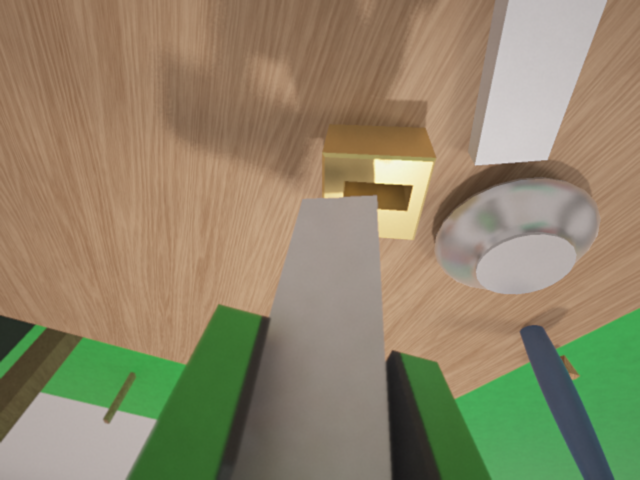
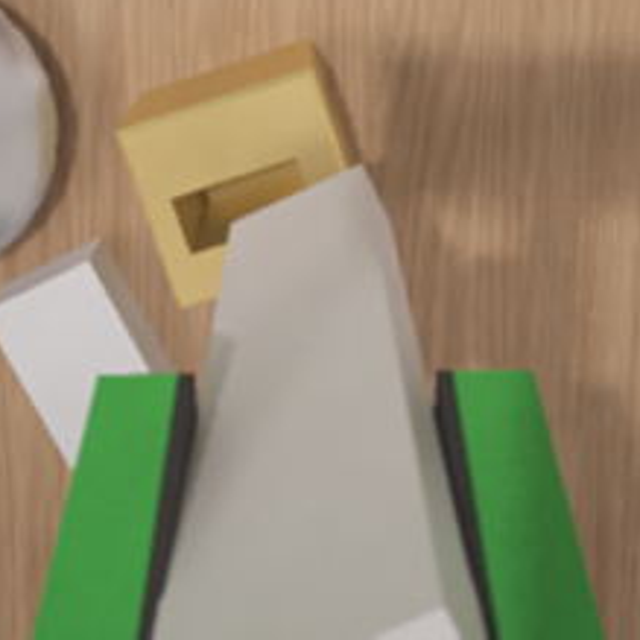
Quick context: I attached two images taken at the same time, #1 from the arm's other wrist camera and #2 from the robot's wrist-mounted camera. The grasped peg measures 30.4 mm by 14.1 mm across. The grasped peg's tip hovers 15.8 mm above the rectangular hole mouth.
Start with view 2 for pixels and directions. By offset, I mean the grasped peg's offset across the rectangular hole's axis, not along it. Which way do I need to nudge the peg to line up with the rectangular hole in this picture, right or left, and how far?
Left, 15.2 mm
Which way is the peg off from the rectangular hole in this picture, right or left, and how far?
Right, 15.2 mm
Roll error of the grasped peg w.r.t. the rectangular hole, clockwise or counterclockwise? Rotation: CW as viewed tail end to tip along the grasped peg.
counterclockwise
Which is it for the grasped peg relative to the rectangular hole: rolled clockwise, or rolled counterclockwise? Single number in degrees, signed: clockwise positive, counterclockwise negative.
-7
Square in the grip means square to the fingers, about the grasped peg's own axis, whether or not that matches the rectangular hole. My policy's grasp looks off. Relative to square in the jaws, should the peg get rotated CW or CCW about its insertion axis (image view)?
CW
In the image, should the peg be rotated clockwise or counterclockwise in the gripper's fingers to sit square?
clockwise
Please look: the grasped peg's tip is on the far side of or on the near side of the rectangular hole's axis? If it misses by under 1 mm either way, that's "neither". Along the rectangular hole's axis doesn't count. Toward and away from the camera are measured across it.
near side
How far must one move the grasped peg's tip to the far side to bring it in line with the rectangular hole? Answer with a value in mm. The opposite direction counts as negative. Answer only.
4.1
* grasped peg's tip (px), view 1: [340, 211]
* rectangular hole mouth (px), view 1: [376, 196]
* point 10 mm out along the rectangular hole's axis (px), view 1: [376, 209]
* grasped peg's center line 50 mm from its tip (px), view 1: [329, 310]
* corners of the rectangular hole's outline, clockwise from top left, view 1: [343, 180], [413, 184], [407, 211], [342, 207]
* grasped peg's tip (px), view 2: [310, 222]
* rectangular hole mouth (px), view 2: [243, 206]
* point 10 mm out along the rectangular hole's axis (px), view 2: [240, 225]
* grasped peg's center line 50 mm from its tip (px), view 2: [313, 361]
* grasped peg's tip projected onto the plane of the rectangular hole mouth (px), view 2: [310, 193]
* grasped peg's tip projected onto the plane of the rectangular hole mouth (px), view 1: [342, 190]
